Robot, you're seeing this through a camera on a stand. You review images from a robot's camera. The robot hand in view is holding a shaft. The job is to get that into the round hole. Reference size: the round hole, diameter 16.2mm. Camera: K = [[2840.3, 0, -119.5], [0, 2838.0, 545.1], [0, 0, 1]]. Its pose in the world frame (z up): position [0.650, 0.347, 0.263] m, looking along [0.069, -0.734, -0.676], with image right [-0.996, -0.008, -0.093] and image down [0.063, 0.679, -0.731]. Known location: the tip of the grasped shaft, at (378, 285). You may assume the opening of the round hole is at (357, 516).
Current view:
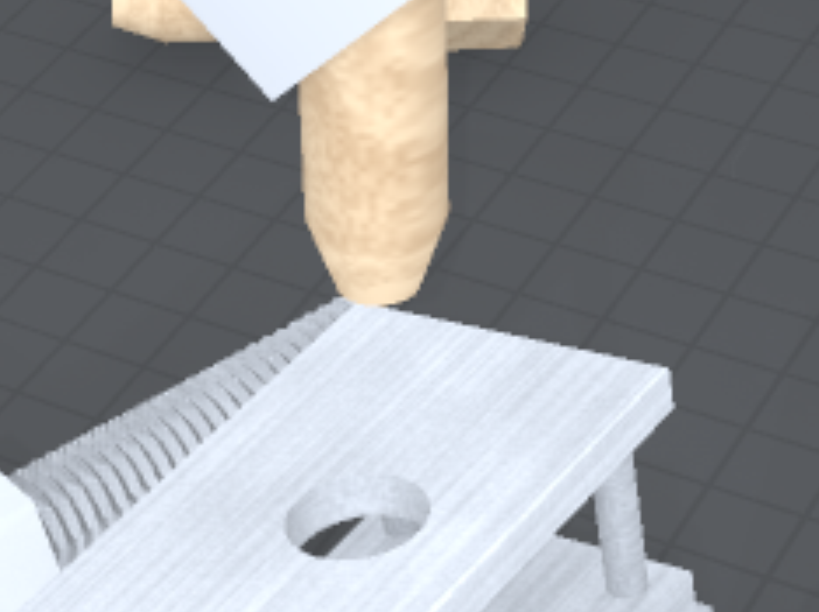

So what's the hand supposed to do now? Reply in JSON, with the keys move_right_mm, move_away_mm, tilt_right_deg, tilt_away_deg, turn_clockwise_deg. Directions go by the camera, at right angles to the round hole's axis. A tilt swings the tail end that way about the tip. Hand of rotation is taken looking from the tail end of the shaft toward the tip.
{"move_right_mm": -6.7, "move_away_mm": -0.3, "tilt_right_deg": -7, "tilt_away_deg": -1, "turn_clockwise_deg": 0}
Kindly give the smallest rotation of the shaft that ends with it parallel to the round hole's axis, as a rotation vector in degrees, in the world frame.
[0, 7, 1]
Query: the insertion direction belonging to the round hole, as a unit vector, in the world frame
[-0.16, 0.13, -0.98]
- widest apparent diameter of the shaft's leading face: 82 px
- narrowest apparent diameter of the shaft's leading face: 40 px
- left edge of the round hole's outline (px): (284, 529)
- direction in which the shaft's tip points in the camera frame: [0.12, 0.82, 0.56]
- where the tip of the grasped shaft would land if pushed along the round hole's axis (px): (417, 503)
